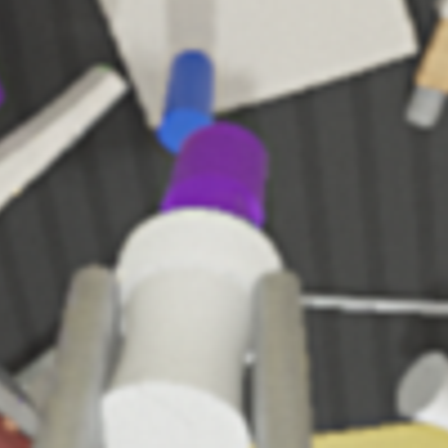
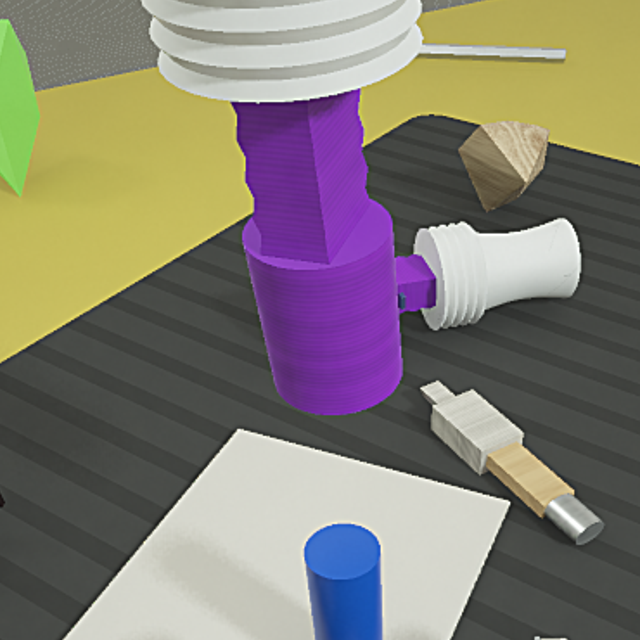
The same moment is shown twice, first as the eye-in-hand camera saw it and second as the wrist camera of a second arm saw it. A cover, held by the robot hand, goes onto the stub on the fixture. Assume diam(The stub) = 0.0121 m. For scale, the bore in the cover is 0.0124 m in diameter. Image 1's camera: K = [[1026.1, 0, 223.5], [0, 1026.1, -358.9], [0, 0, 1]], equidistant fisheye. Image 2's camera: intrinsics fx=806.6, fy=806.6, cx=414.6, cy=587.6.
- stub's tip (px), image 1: [185, 131]
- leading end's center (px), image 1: [222, 161]
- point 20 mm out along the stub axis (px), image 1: [181, 176]
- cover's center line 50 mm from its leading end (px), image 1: [194, 306]
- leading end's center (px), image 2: [338, 374]
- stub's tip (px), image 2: [342, 550]
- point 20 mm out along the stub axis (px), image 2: [334, 451]
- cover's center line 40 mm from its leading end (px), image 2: [291, 54]
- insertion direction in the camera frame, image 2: [-0.01, 0.65, 0.76]
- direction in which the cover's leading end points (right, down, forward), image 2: [0.04, 0.61, 0.79]
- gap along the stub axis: 24.8 mm
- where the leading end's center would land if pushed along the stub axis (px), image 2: [347, 501]
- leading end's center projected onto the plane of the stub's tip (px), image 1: [224, 106]
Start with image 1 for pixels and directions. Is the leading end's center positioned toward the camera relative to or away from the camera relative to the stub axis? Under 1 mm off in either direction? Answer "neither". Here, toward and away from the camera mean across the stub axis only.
toward
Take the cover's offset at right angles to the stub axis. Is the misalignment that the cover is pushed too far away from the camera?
No
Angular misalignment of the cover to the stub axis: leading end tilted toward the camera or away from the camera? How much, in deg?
away, 1°
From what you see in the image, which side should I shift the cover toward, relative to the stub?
The left
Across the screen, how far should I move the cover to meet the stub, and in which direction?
8.2 mm to the left
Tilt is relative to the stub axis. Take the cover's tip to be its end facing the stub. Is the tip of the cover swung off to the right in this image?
Yes.
